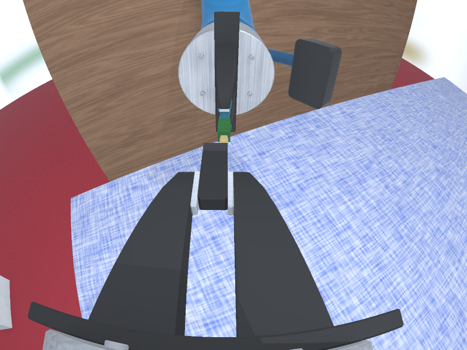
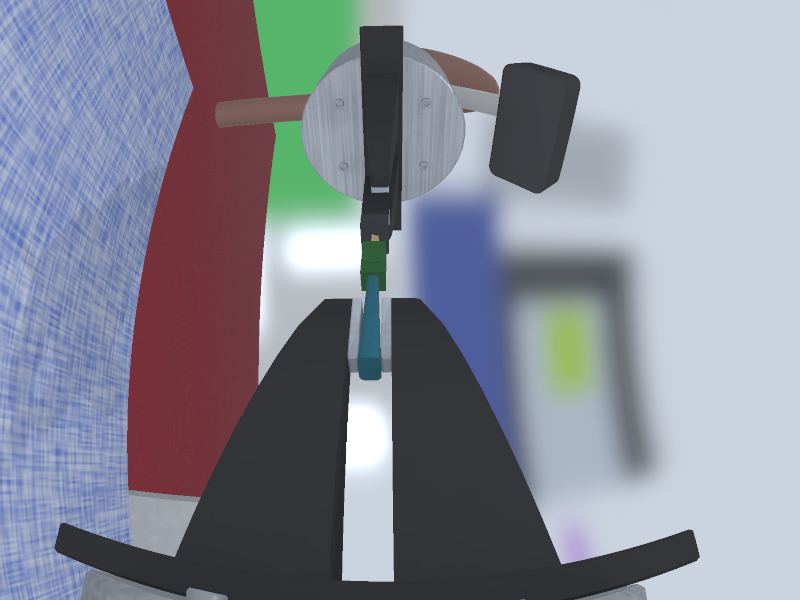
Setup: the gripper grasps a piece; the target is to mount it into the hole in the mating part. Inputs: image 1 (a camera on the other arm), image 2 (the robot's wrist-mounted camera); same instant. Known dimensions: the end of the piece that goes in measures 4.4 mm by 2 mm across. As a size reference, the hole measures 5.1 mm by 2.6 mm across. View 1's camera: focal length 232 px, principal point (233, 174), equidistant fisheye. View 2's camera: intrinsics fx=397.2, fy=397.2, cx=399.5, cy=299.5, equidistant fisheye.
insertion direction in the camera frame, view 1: [0.02, 0.71, -0.71]
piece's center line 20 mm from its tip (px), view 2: (373, 286)
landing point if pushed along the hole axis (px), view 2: (375, 229)
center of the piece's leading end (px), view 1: (223, 142)
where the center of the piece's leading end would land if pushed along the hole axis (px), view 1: (223, 149)
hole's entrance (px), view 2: (374, 239)
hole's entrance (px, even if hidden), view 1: (215, 149)
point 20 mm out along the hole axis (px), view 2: (373, 284)
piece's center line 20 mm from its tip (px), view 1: (224, 121)

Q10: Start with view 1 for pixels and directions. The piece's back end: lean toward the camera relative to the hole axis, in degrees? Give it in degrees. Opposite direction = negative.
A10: 0
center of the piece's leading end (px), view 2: (375, 240)
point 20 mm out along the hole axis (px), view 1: (217, 126)
